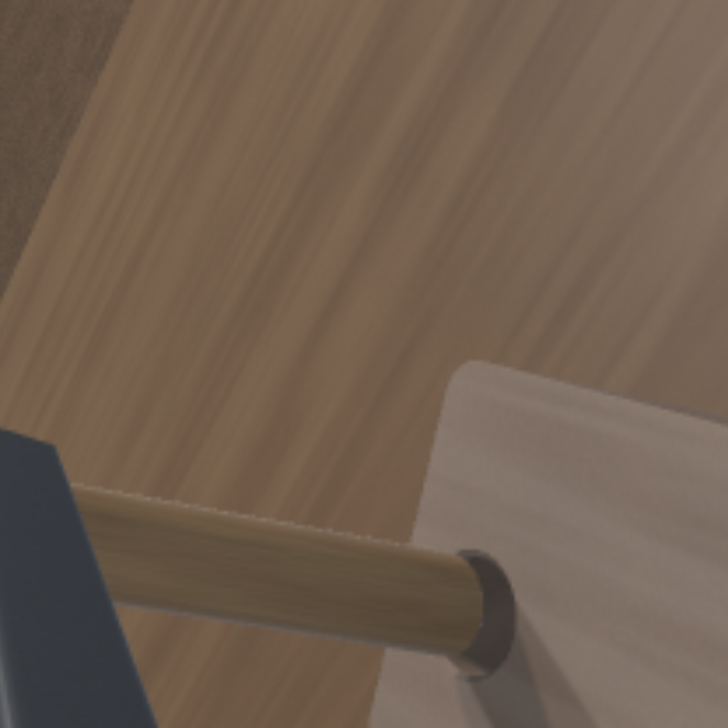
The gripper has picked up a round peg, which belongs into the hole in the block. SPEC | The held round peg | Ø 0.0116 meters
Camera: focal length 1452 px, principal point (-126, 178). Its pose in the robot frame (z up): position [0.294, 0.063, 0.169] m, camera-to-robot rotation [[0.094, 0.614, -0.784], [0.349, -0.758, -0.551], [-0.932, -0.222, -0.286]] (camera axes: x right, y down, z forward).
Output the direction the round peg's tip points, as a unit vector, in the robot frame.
[0.00, 0.00, -1.00]
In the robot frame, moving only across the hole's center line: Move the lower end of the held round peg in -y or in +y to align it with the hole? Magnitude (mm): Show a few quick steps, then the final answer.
Move down in the image ≈ 0.7 mm, along [0.75, -0.66, 0.00]
Move away from the camera ≈ 0.4 mm, along [-0.66, -0.75, 0.00]
y: 0.7 × -0.66 + 0.4 × -0.75 = -0.8 mm
Answer: -y, 0.8 mm
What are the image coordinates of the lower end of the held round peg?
(456, 605)
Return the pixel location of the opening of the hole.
(468, 614)
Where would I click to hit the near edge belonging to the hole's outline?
(511, 621)
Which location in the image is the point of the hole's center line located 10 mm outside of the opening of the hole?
(397, 602)
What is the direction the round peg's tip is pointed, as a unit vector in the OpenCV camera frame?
[0.93, 0.22, 0.29]
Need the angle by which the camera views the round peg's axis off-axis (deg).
49°
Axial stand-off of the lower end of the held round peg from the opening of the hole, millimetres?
2.2 mm
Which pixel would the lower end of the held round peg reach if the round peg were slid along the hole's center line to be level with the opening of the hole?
(471, 608)
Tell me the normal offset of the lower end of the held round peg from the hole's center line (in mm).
0.8 mm
